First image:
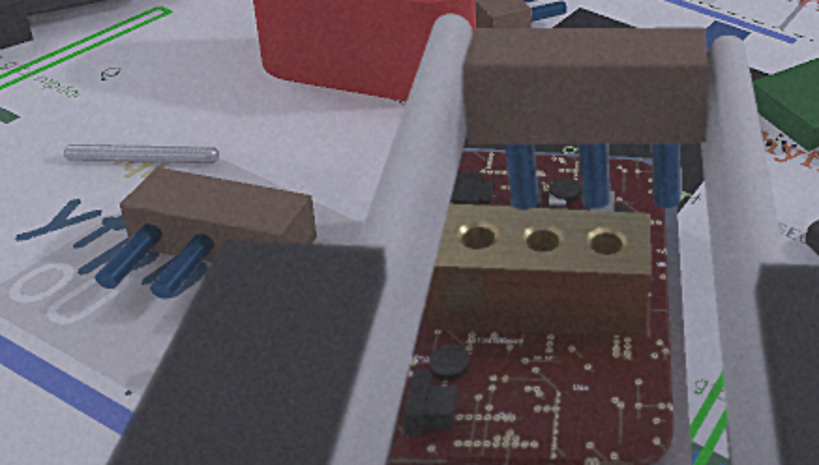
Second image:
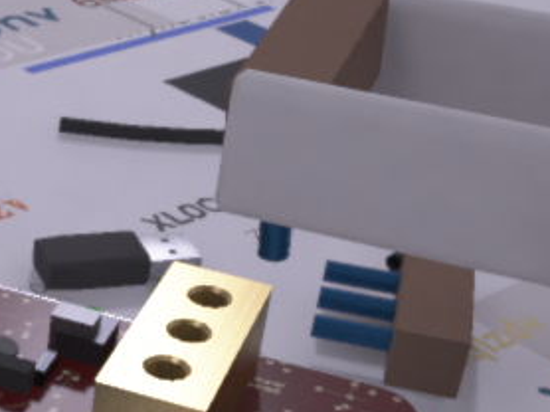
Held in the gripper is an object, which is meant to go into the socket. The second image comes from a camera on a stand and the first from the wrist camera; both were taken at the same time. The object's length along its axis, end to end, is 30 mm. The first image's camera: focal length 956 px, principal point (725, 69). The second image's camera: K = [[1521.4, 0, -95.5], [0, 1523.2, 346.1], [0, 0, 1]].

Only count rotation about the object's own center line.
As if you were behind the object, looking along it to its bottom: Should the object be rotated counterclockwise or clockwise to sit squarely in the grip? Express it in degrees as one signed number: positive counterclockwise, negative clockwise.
2.5

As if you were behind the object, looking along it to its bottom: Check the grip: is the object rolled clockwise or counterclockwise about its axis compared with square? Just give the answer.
clockwise
